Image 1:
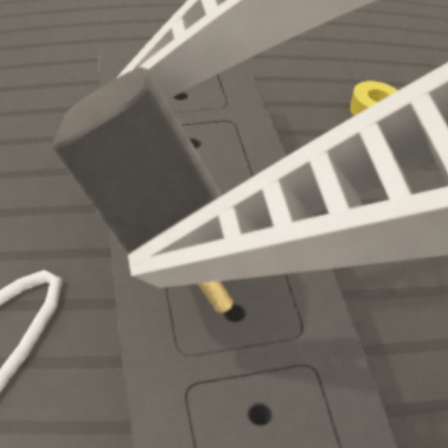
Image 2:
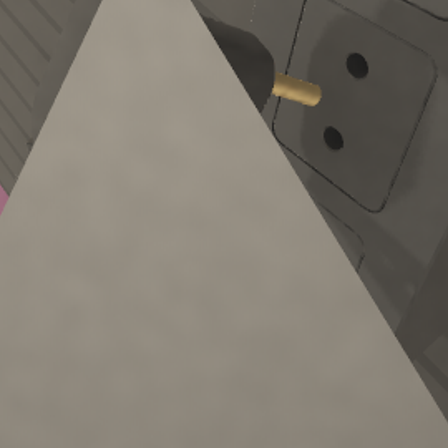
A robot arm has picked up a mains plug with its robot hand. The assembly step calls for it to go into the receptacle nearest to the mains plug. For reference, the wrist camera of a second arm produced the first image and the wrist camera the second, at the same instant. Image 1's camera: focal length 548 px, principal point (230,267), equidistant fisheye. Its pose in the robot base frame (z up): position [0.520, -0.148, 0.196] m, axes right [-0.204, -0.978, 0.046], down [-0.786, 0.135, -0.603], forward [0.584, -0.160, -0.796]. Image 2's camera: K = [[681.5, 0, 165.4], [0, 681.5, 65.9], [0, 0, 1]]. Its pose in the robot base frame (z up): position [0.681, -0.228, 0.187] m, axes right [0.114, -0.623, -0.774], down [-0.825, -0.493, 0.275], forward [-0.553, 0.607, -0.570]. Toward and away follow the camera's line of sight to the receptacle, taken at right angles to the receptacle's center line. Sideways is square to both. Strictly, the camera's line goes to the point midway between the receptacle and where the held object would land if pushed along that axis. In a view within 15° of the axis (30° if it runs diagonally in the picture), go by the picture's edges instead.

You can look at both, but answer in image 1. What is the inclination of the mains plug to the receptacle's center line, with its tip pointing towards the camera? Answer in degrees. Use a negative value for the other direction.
16

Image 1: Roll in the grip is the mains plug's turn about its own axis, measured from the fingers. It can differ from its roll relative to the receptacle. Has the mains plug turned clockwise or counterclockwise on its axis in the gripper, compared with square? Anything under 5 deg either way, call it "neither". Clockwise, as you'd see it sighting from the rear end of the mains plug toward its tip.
Counterclockwise

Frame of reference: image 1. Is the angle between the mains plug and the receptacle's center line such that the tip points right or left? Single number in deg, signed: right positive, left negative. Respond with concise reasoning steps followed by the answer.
Tip at (219,283)
50 mm back along its center line: (104,106)
If it were straight, that would be at (228,113)
The difference has a component of 134.0 px left
At about 5.36 px/mm, that's 134.0 / 5.36 = 25.0 mm
Its rear end leans asin(25.0 / 50) = 30° that way, so its tip points right
So: 30

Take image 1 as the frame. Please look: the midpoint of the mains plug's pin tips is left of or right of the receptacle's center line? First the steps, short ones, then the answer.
Tip at (219,283), receptacle at (227,281)
Gap along the axis ≈ 9.3 mm
Pushed straight in, it lands at (218,305)
Its miss has a component of 7.6 px left
Scale that way ≈ 3.9 px/mm
Offset = 7.6 / 3.9 = 1.9 mm
So: Left

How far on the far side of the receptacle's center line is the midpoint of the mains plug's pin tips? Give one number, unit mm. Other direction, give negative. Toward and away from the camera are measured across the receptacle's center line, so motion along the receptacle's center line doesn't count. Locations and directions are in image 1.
-7.4

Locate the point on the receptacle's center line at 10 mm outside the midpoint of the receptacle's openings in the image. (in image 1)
(228,258)

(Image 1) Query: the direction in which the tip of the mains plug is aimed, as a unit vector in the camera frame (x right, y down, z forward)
[0.45, 0.72, 0.53]

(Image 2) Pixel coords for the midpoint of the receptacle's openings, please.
(343,104)

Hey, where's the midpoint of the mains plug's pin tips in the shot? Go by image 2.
(293,134)

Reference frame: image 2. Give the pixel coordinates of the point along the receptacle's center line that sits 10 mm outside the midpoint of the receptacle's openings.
(312,119)

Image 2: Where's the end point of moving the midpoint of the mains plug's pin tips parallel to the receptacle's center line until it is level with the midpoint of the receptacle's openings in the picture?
(322,119)
